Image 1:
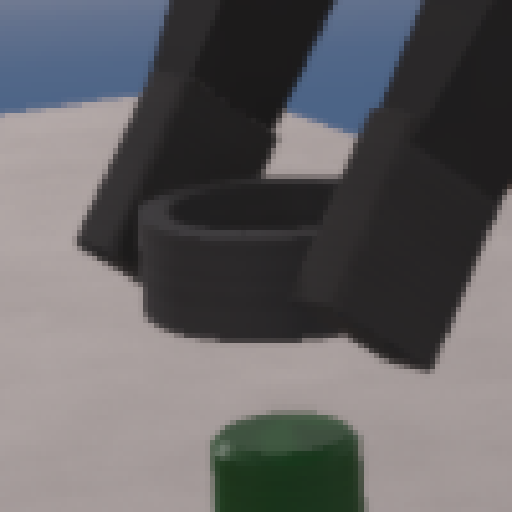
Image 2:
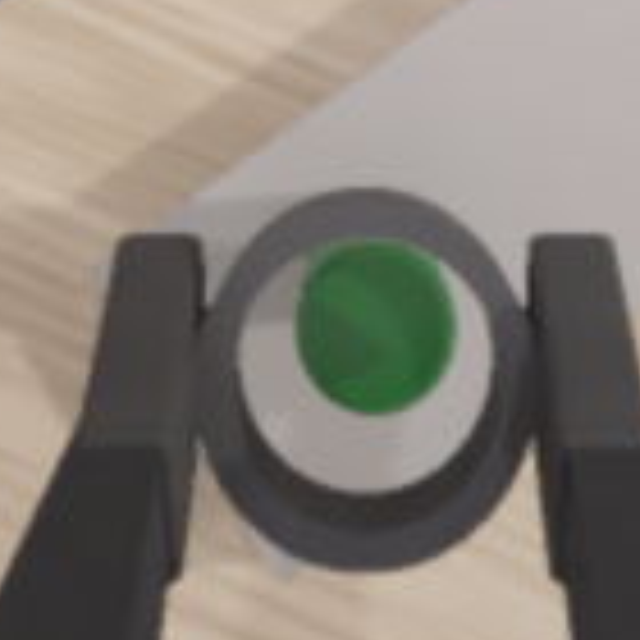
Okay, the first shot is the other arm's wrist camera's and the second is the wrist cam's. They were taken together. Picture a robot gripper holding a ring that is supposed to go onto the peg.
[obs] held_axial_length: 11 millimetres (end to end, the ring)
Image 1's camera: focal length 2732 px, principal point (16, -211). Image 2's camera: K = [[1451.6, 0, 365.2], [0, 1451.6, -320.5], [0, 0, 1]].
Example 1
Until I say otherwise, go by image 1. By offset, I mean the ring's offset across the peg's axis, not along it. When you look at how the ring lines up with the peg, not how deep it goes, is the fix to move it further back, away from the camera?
Yes
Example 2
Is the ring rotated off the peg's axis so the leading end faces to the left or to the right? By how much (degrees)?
0°
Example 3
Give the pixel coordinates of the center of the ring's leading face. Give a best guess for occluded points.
(278, 306)
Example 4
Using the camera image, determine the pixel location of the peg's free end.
(284, 431)
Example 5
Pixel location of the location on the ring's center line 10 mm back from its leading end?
(272, 212)
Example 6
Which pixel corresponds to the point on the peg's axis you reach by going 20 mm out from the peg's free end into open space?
(271, 244)
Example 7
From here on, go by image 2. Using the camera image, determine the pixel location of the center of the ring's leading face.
(365, 353)
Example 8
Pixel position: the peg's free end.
(376, 329)
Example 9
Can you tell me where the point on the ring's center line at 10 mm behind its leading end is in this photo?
(365, 379)
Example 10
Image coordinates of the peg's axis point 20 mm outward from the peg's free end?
(379, 376)
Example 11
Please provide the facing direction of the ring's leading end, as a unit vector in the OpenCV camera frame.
[0.00, 0.24, 0.97]
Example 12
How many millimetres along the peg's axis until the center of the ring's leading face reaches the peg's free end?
14 mm
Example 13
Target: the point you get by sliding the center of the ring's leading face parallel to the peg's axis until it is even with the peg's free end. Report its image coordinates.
(364, 323)
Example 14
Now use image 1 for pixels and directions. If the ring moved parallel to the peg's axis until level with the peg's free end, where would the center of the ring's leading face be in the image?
(287, 435)
